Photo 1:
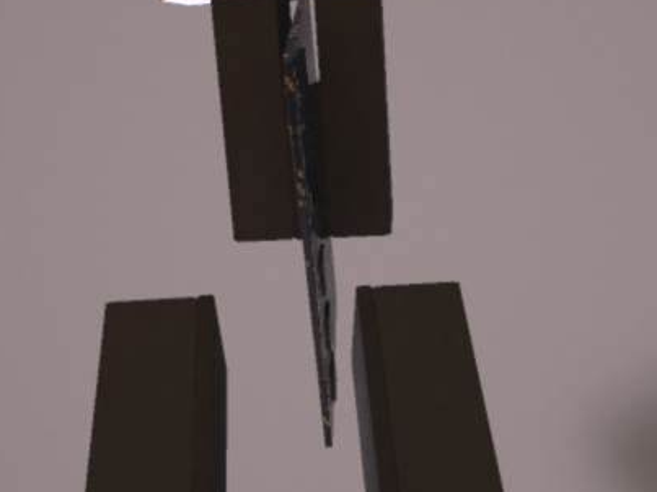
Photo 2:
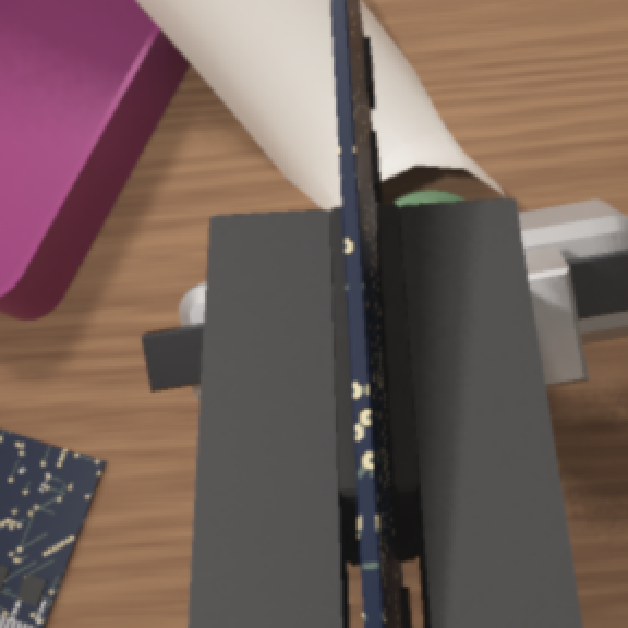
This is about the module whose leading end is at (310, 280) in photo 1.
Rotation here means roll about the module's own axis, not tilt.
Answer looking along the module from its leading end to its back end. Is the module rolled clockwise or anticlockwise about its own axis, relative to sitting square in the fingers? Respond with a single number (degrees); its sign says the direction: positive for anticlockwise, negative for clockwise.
-1

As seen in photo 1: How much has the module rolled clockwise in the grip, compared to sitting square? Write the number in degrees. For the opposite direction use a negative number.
1
